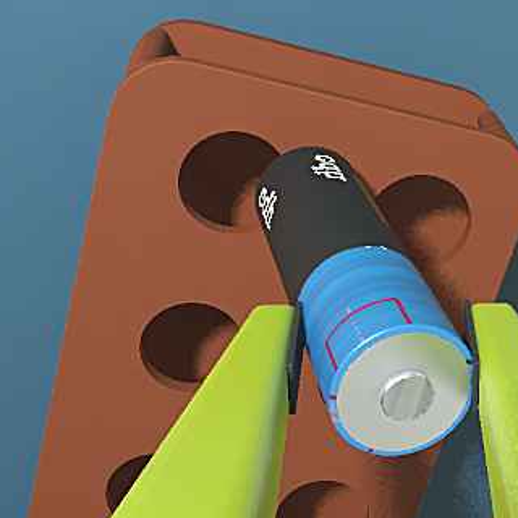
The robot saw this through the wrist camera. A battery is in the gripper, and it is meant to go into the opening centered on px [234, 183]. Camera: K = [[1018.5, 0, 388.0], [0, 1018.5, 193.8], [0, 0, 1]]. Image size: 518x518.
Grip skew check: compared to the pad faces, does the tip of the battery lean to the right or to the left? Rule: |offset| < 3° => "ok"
left

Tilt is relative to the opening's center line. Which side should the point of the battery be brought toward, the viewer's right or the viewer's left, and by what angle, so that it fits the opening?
The viewer's right, 8°

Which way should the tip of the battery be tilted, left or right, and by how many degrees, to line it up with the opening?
Right, 8 degrees

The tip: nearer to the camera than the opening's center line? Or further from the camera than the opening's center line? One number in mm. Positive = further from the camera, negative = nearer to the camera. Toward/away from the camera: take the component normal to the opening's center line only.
-1.1

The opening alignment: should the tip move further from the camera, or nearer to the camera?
further
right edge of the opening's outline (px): [289, 181]
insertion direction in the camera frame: [-0.12, -0.39, 0.91]
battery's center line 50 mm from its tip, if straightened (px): [323, 324]
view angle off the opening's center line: 22°
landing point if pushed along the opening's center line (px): [305, 175]
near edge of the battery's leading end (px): [306, 145]
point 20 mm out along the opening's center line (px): [232, 224]
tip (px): [307, 195]

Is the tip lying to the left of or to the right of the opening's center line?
right

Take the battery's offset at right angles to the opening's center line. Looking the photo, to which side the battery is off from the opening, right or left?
Right
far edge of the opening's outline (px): [237, 233]
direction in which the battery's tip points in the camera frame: [-0.26, -0.38, 0.89]
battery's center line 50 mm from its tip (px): [369, 320]
